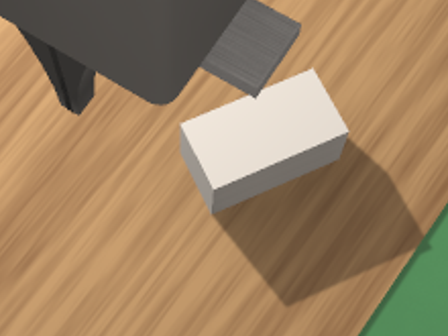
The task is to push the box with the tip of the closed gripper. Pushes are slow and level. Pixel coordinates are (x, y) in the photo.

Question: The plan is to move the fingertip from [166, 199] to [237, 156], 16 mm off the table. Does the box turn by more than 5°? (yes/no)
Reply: no
